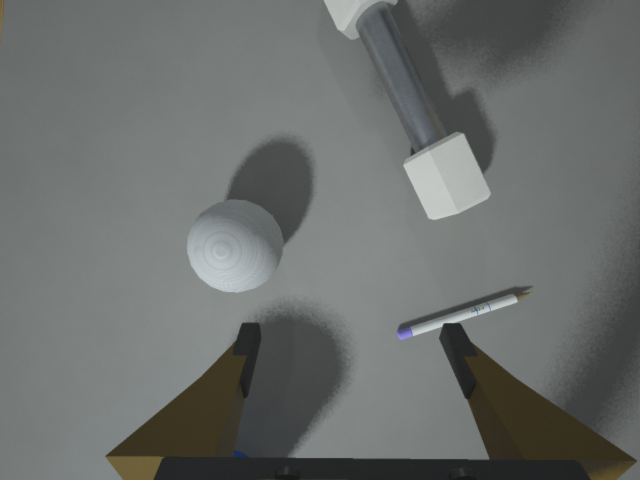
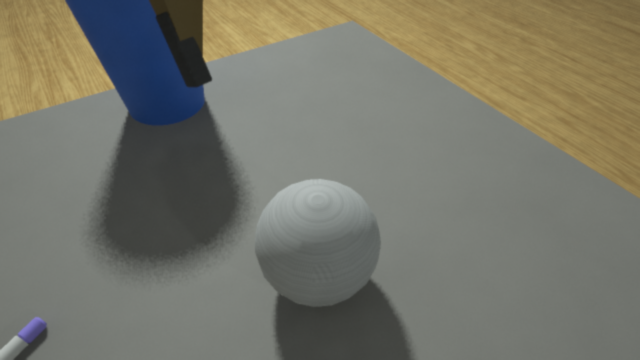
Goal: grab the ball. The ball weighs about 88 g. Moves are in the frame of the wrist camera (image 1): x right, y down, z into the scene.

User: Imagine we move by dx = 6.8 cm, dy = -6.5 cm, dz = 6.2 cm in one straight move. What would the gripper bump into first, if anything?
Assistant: Nothing

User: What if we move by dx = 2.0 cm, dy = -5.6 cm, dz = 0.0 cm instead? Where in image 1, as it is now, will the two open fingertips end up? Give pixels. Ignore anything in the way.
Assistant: (314, 179) and (494, 179)

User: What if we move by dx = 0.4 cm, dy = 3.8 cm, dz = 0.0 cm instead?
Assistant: (270, 433) and (450, 435)
